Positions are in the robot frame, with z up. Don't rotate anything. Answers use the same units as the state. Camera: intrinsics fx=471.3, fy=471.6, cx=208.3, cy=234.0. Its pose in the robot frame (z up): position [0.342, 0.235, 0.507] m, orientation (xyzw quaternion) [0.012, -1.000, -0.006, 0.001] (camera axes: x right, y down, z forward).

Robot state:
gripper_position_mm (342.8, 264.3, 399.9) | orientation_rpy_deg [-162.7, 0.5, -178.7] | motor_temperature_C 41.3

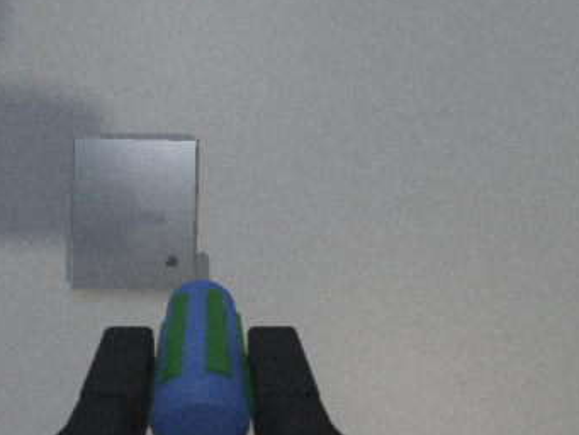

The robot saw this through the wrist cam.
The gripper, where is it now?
(342.8, 264.3, 399.9)
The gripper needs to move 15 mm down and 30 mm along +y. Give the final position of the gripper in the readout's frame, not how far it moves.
(342.8, 294.3, 384.9)
